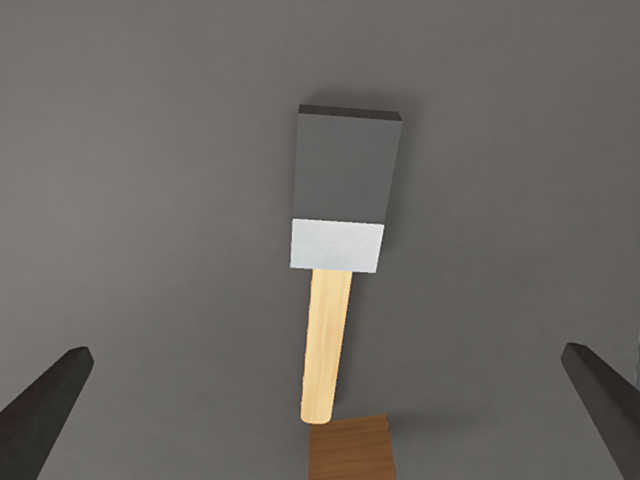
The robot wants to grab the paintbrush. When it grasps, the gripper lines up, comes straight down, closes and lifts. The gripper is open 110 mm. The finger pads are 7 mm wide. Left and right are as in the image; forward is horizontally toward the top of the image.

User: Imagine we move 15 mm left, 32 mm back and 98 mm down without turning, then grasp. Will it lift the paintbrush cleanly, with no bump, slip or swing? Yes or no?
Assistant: Yes

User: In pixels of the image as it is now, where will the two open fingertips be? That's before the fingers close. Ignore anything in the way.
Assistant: (174, 239) and (410, 237)

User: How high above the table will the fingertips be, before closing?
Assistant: 4 mm
